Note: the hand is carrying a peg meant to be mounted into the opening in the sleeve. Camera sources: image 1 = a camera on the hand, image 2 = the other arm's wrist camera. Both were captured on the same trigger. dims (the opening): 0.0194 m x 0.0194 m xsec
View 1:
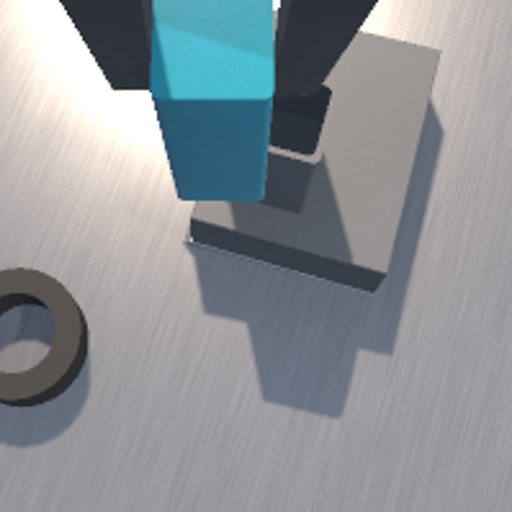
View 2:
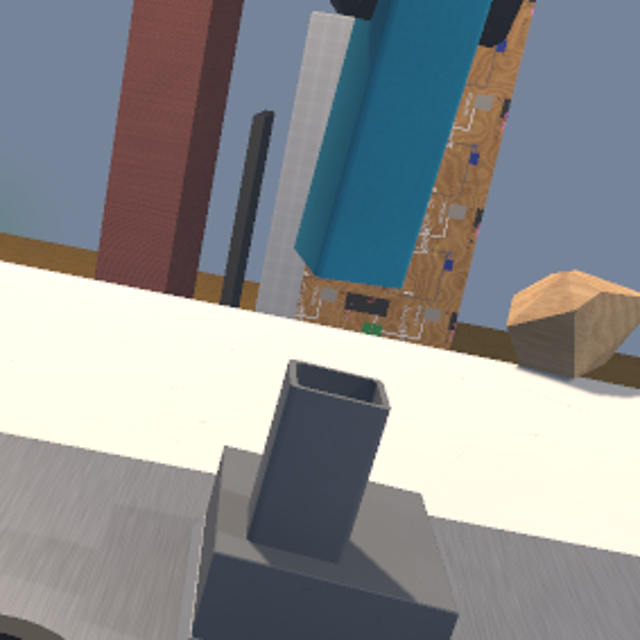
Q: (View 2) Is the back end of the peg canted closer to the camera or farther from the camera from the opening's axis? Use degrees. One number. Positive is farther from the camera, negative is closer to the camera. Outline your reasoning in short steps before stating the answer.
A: If it were straight, the peg would be seen about 80° from end-on
It's seen about 74° from end-on
Its back end leans 80 - 74 = 6° closer to the camera, so its tip points farther from the camera
Answer: -6
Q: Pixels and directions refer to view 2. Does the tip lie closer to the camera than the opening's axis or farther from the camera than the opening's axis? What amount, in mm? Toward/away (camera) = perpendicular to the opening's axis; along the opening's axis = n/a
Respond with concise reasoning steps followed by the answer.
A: View 2: tip at (346, 267), opening at (338, 383)
View 1: tip at (221, 159), opening at (285, 112)
Let g be the gap along the axis, d the offset away from view 2's camera, and s the offset to the right in view 2
s ≈ -5.1 mm
In view 2 it looks 22.3 mm out along the axis: 0.96 g + 0.27 d = 22.3
In view 1 it looks -12.0 mm out along the axis: 0.42 g + 0.89 d - 0.19 s = -12.0
Solving: g = 31.5 mm, d = -29.4 mm
Answer: Closer, 29.4 mm
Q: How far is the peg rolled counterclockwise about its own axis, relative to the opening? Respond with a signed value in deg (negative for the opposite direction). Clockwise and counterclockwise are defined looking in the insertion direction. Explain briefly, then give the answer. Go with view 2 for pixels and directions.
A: Across its tip, its midline runs from (303, 261) to (389, 273)
Matched to the opening, that would run from (302, 257) to (391, 277)
So it's rolled about 15° counterclockwise
Answer: 15
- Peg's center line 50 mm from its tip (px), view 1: (214, 70)
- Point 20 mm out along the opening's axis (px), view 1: (292, 75)
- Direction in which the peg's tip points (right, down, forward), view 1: [0.12, 0.26, 0.96]
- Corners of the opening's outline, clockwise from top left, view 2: (295, 361), (376, 380), (383, 406), (297, 385)
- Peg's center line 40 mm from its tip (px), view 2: (406, 62)
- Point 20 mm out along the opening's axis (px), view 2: (363, 299)
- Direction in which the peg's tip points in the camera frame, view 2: [-0.18, 0.88, 0.44]
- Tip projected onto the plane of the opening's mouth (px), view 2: (304, 413)
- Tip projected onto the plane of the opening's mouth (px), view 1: (218, 207)
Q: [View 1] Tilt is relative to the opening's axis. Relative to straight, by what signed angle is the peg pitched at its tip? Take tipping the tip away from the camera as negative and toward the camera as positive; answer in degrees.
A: -6°
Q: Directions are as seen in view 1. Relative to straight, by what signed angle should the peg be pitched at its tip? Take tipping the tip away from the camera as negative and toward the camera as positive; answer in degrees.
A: +6°
